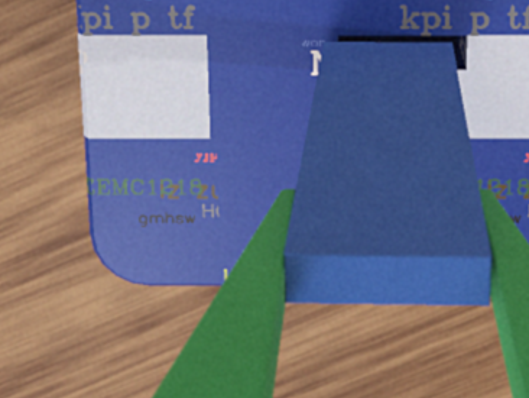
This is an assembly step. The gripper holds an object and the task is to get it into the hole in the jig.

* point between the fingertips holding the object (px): (385, 204)
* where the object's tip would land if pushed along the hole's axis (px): (387, 54)
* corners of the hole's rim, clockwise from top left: (337, 35), (467, 35), (466, 70), (337, 70)
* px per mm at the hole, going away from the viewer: 5.0
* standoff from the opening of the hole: 2 mm

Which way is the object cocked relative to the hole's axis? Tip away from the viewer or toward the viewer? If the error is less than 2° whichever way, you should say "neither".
neither

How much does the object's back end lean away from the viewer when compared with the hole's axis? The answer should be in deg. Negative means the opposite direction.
+1

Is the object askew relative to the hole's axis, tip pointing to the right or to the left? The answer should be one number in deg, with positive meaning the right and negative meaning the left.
+1

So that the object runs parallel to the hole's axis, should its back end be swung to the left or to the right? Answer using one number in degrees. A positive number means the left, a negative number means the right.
-1
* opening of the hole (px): (402, 53)
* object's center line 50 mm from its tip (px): (387, 186)
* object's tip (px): (387, 58)
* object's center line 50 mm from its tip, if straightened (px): (395, 180)
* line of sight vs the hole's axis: 19°
